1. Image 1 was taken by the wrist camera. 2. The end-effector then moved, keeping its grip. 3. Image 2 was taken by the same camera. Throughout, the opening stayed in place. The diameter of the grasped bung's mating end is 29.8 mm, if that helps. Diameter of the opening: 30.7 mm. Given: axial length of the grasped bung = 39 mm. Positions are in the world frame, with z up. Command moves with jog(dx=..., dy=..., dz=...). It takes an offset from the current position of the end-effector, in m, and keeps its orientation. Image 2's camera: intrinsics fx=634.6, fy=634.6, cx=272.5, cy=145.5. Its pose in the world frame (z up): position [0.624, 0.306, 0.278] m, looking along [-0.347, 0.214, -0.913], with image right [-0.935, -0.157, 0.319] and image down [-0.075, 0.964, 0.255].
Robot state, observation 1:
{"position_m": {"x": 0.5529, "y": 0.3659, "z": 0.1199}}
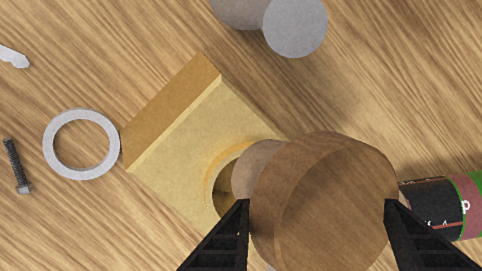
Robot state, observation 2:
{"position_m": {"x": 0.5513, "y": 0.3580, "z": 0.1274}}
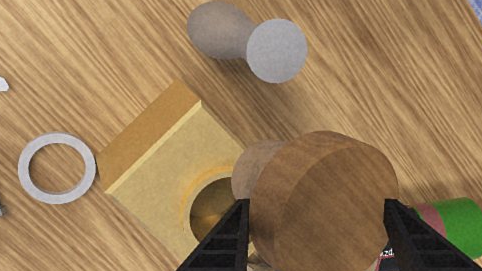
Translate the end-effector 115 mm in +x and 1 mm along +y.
jog(dx=0.1150, dy=0.0010, dz=0.0000)
